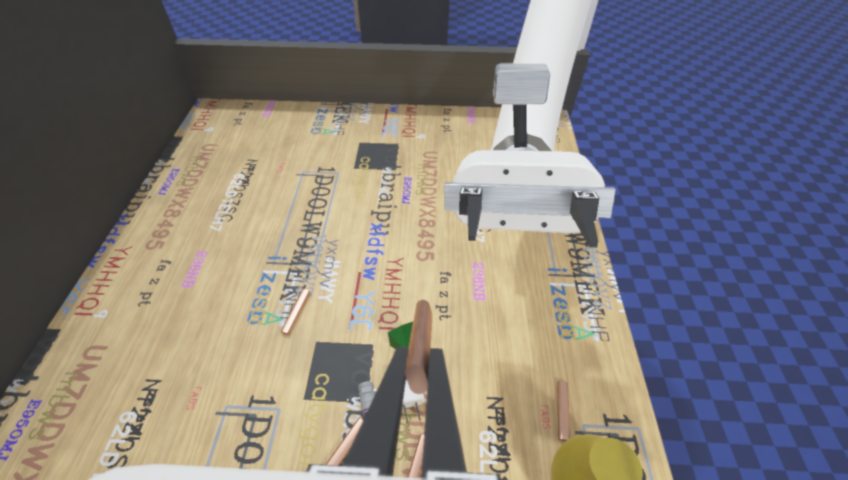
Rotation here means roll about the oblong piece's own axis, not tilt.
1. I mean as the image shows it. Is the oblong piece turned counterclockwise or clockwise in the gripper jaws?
Counterclockwise
